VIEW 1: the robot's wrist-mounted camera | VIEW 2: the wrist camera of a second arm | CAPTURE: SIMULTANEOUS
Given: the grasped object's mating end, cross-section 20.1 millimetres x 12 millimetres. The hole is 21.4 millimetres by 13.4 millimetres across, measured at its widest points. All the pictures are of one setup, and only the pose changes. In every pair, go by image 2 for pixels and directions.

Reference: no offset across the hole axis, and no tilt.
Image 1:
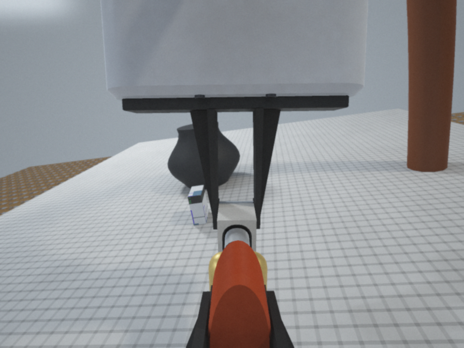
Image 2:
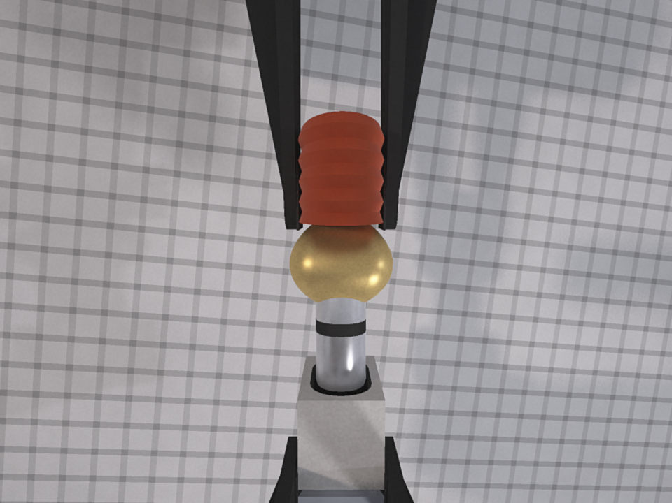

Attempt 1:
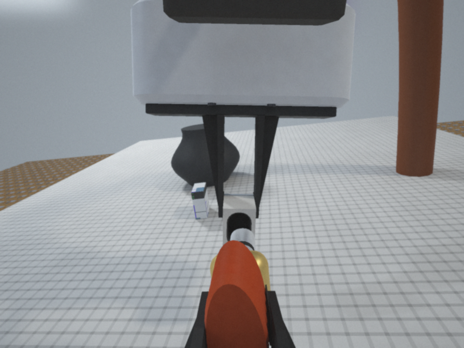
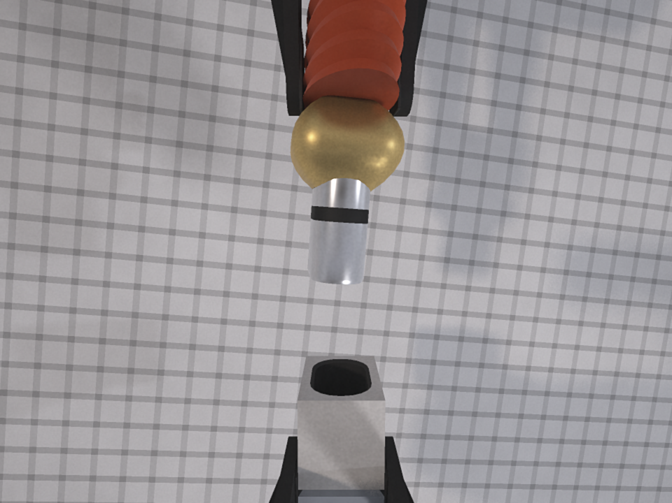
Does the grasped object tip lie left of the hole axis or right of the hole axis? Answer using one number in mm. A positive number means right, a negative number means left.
-1.6
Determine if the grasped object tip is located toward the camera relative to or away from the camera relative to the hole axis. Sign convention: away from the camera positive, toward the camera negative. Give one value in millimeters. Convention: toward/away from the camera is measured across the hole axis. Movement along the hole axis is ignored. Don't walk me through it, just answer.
-5.4

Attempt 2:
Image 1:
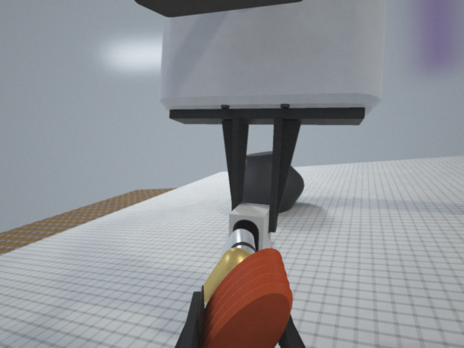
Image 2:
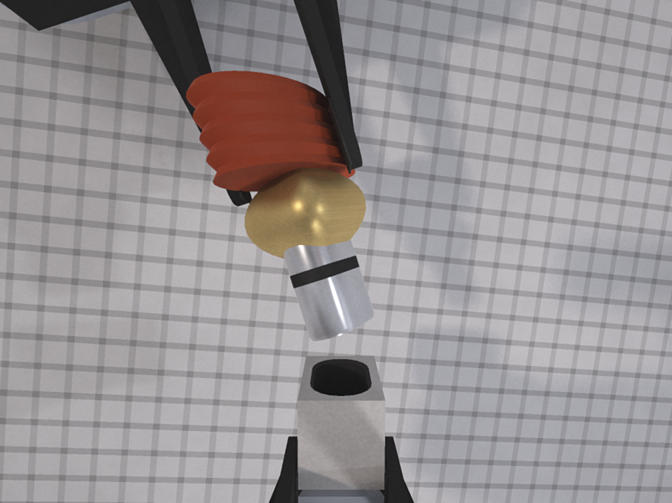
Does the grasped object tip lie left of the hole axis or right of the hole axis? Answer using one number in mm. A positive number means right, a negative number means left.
0.8
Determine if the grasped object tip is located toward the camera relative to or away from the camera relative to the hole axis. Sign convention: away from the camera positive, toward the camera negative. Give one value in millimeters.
-2.1
